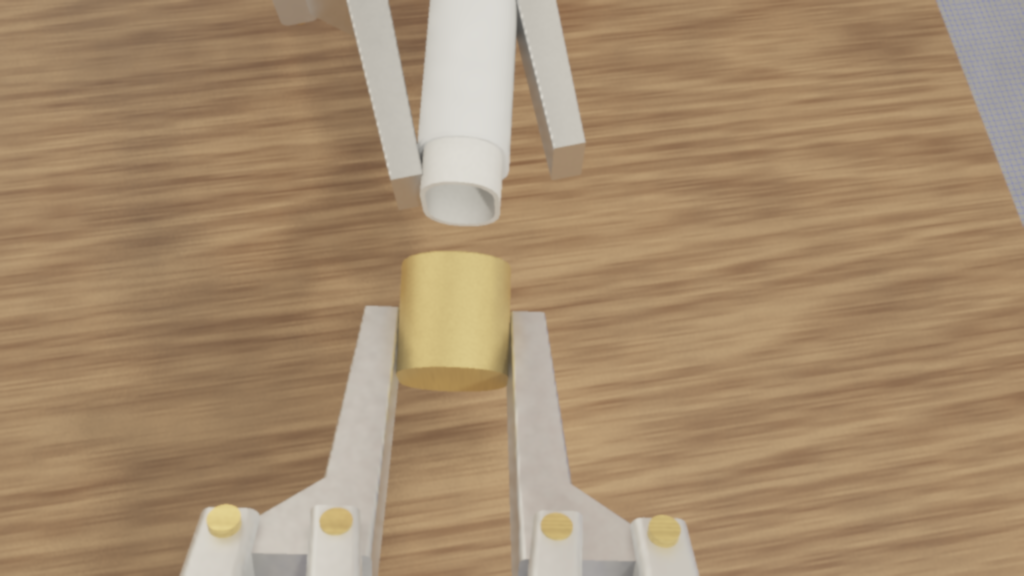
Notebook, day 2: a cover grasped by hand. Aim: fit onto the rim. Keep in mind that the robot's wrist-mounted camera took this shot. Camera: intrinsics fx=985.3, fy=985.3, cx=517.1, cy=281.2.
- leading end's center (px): (456, 271)
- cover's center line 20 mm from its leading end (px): (452, 377)
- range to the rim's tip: 19.4 cm
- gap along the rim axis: 15.4 mm
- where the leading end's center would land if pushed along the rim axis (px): (462, 196)
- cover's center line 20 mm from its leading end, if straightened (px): (449, 375)
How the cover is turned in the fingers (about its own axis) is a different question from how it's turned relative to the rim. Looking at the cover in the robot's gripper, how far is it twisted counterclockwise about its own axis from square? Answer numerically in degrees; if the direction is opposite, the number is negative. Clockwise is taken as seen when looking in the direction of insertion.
2
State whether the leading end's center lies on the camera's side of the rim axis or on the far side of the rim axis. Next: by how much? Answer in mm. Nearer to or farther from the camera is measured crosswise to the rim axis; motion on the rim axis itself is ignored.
camera's side, 4.4 mm
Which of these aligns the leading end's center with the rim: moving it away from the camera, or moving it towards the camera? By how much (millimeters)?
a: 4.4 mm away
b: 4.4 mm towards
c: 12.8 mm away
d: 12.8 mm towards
a
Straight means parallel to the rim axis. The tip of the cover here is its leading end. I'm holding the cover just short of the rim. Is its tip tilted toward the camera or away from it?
Toward the camera.
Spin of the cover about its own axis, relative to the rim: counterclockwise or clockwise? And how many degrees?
clockwise, 2 degrees
